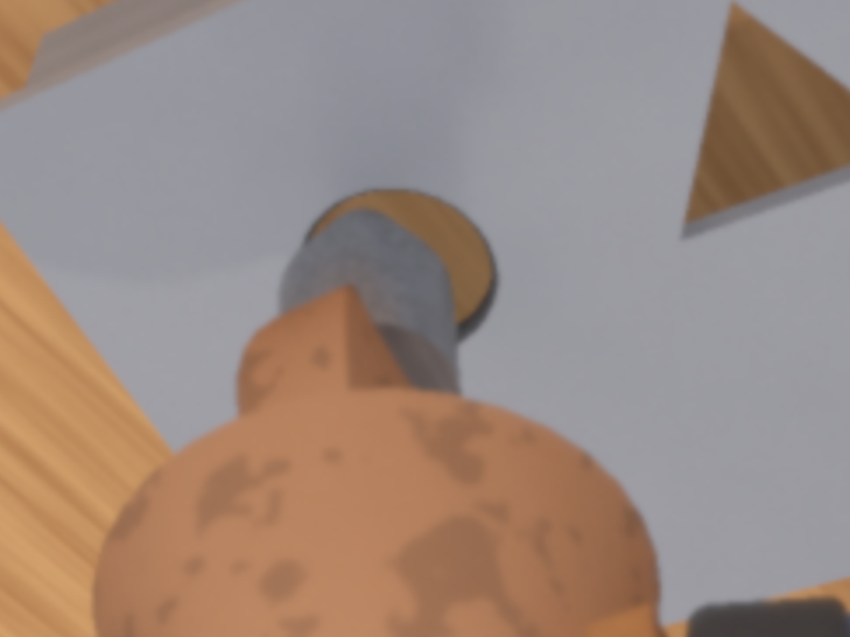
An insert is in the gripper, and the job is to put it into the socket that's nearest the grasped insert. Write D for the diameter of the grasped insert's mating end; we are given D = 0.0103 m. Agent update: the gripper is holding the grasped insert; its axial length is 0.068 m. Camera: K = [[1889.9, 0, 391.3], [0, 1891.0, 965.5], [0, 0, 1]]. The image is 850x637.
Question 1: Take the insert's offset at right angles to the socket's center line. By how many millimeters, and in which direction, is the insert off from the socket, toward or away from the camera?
4 mm toward the camera
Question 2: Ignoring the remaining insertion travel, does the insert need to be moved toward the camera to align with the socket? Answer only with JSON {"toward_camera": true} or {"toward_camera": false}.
{"toward_camera": false}
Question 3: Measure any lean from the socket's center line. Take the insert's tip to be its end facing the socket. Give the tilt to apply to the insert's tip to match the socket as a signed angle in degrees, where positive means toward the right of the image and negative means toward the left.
+7°
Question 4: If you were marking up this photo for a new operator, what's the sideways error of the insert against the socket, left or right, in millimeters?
Left, 2 mm
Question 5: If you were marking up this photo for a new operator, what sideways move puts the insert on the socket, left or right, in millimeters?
Right, 2 mm
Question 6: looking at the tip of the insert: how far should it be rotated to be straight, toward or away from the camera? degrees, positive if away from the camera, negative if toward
-3°
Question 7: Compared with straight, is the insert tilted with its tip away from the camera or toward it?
It's tilted with its tip away from the camera.
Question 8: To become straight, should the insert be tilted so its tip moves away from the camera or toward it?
It should be tilted so its tip moves toward the camera.
